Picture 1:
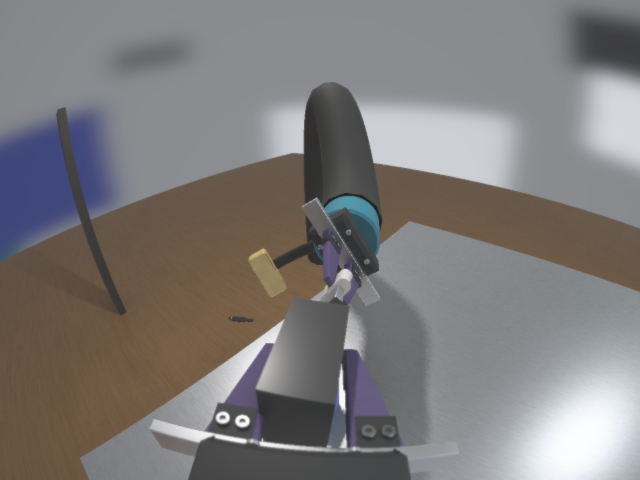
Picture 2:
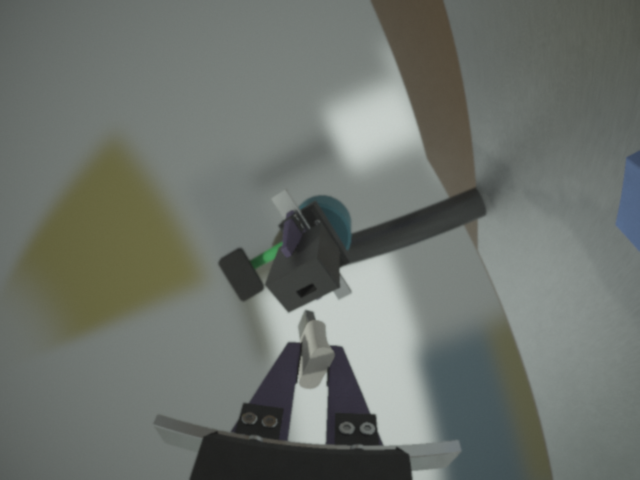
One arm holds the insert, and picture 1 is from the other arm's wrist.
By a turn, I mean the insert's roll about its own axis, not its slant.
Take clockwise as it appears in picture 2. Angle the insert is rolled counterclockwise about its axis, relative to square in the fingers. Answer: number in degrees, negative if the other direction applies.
-17

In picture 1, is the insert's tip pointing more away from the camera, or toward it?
toward
